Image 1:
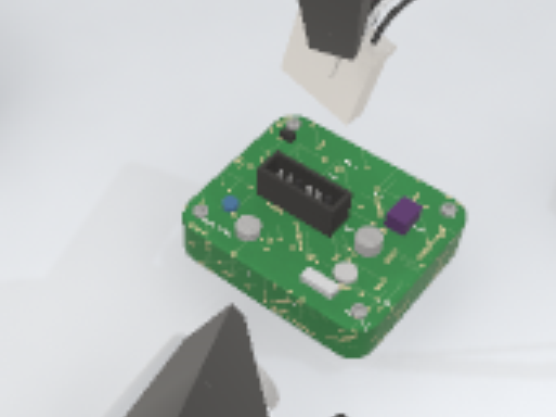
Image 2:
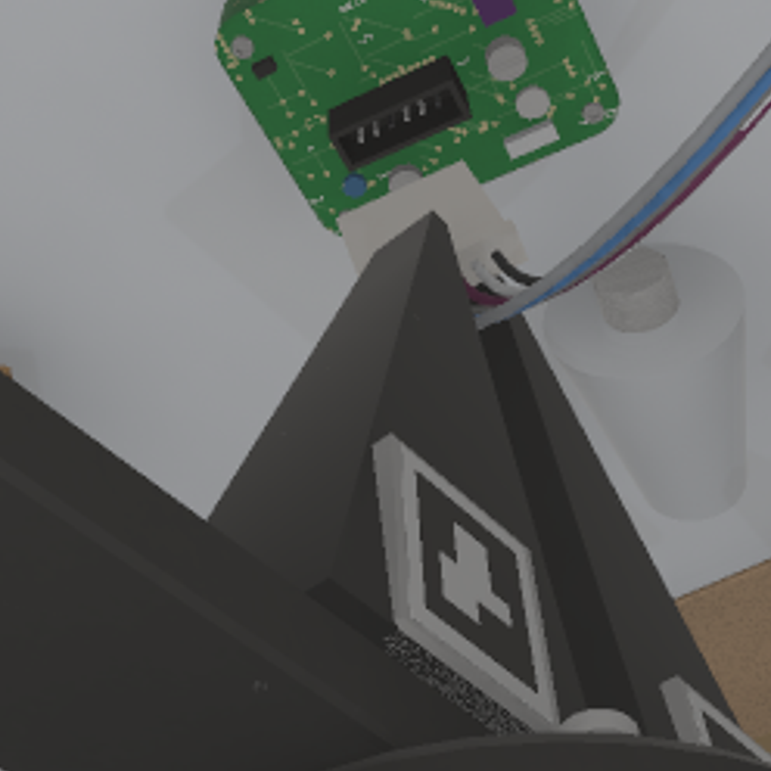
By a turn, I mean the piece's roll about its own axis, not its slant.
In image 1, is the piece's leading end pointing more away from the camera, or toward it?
Away

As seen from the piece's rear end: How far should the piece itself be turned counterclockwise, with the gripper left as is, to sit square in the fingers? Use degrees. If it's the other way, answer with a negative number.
+20

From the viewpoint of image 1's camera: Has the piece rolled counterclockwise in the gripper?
No

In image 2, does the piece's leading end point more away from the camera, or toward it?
Away

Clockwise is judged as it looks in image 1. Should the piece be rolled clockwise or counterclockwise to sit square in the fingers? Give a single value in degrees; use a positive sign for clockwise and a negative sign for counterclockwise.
-20
